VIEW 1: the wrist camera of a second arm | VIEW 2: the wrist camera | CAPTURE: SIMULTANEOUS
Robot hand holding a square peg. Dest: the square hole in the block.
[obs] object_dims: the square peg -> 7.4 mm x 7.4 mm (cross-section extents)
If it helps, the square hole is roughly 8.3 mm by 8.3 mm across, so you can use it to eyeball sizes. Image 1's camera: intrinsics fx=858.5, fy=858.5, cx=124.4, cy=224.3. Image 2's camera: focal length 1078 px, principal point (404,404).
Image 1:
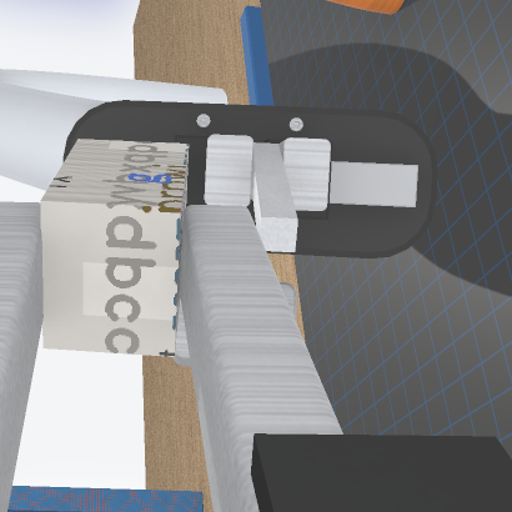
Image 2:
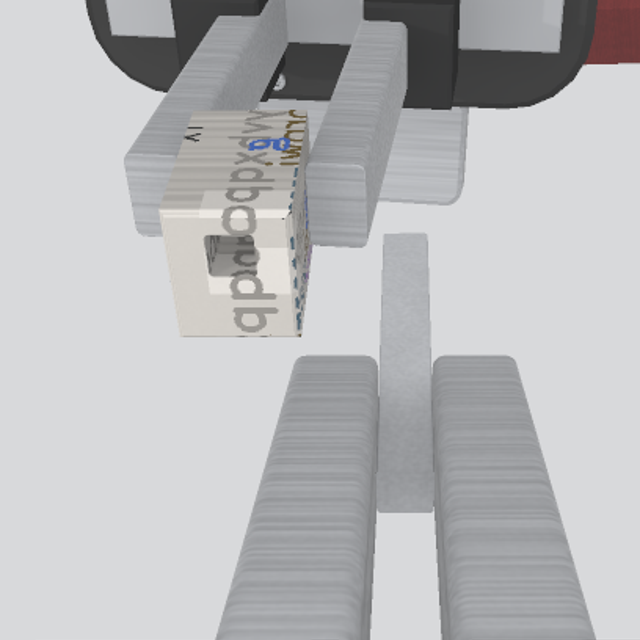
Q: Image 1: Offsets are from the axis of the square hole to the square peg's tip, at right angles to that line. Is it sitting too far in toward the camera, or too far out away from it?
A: Too far out away from it

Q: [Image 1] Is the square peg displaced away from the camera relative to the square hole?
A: Yes

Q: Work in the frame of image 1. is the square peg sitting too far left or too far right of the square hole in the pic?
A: too far right

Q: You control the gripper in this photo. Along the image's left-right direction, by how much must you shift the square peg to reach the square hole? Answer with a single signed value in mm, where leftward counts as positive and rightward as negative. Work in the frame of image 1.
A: +29.7 mm
